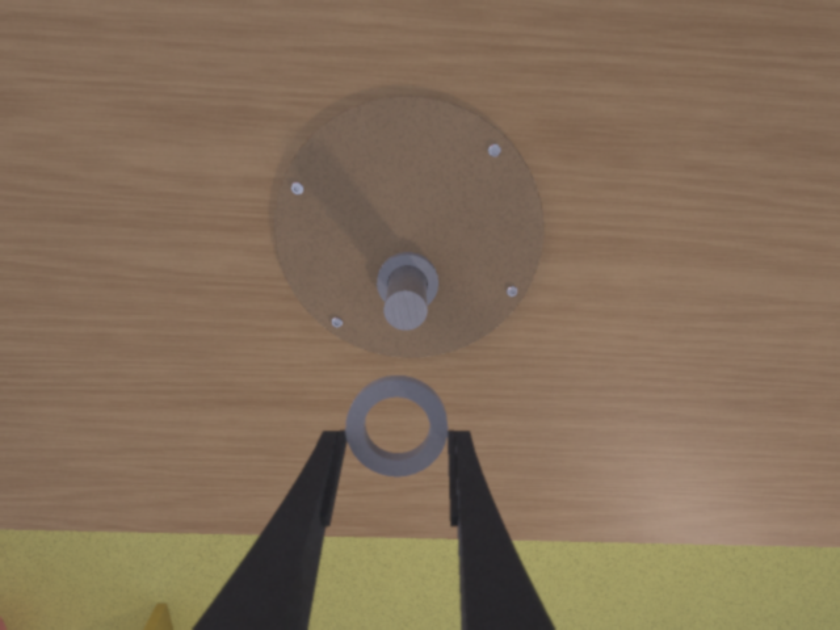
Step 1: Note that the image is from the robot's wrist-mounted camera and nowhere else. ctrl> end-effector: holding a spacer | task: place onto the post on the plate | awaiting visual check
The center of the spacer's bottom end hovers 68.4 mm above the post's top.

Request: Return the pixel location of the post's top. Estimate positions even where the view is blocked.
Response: (405, 310)

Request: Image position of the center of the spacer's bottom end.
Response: (397, 422)

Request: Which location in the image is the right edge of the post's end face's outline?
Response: (426, 312)

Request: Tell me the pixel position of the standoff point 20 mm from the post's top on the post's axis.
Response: (403, 332)

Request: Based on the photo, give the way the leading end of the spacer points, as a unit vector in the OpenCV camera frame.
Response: [-0.01, -0.15, 0.99]

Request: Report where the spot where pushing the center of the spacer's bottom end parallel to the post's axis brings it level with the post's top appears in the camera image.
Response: (405, 324)

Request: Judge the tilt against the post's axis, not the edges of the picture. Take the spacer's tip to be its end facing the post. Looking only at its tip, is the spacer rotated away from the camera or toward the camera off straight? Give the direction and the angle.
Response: Away from the camera, 15°

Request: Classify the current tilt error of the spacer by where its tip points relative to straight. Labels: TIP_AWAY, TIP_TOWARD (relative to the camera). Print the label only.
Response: TIP_AWAY

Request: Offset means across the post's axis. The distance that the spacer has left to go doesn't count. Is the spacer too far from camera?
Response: Yes

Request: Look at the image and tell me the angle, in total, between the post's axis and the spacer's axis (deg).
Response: 15 degrees
